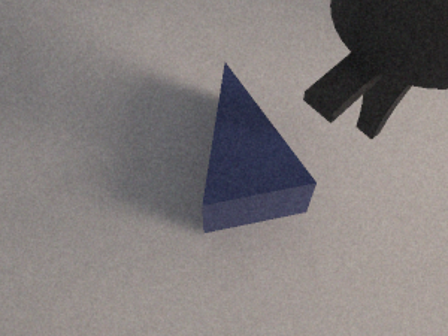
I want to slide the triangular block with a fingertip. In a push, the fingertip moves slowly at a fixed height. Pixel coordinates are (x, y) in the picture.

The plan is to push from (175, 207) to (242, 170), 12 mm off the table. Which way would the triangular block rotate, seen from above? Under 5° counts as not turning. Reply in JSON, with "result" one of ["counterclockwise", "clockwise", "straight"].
{"result": "counterclockwise"}
